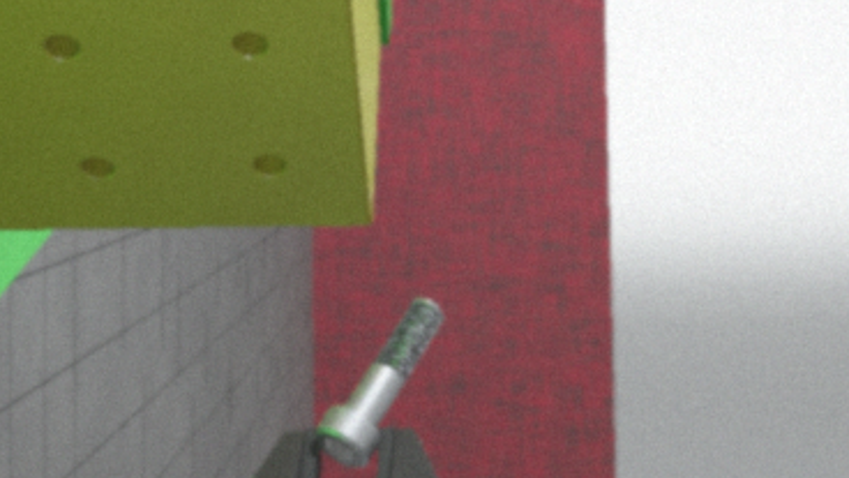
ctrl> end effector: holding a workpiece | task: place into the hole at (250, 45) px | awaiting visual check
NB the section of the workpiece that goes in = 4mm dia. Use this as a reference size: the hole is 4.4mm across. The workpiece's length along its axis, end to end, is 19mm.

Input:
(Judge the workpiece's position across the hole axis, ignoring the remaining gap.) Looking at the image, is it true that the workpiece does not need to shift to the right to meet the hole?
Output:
Yes

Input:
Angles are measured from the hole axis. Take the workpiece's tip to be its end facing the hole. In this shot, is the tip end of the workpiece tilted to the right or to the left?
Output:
It's tilted to the right.

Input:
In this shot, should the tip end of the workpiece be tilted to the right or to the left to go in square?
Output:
It should be tilted to the left.

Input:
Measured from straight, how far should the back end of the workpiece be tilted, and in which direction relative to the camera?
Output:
4°, toward the camera
